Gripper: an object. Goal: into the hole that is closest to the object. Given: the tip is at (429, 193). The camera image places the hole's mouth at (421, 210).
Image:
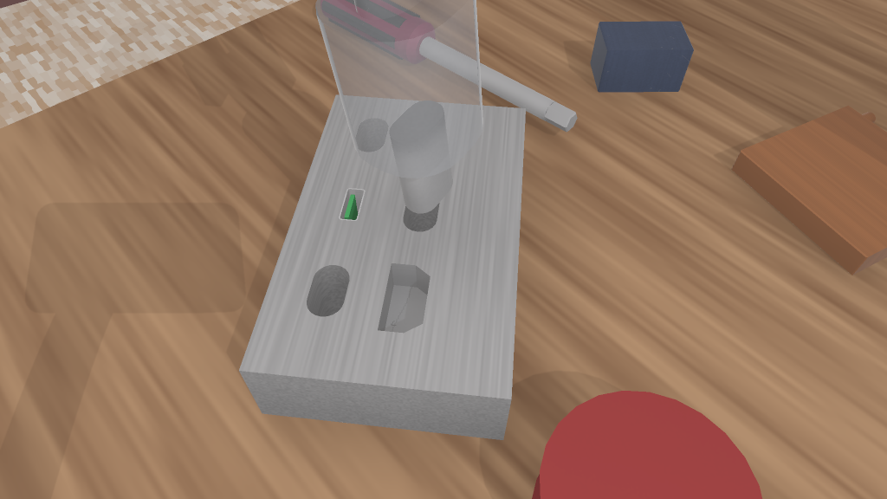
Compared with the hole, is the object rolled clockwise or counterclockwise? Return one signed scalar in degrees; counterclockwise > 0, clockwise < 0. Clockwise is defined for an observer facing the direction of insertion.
-29
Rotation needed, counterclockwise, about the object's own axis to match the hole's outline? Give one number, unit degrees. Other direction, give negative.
29
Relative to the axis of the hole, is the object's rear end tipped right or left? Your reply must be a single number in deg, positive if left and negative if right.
6
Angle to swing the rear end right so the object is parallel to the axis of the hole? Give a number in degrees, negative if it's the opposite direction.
6
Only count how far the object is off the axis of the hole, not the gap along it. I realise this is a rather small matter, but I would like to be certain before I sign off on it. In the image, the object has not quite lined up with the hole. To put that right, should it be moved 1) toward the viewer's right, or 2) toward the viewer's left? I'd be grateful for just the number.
2
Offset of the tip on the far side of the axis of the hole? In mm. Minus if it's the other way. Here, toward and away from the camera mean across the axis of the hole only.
-6
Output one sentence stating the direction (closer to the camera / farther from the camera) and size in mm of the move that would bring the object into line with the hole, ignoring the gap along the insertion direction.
Move it 6 mm farther from the camera.
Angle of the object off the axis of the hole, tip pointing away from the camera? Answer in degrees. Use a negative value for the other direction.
1
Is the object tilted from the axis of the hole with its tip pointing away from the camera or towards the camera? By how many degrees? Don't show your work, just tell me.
away, 1°
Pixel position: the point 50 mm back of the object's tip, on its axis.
(403, 41)
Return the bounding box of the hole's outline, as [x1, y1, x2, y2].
[403, 189, 439, 231]
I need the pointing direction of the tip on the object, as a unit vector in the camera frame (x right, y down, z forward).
[0.10, 0.60, 0.80]
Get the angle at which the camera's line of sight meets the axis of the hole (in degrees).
42°
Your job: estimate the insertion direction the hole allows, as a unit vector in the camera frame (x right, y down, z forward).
[0.00, 0.62, 0.78]
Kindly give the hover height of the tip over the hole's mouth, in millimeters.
13 mm
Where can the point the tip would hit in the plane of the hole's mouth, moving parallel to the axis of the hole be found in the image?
(429, 223)
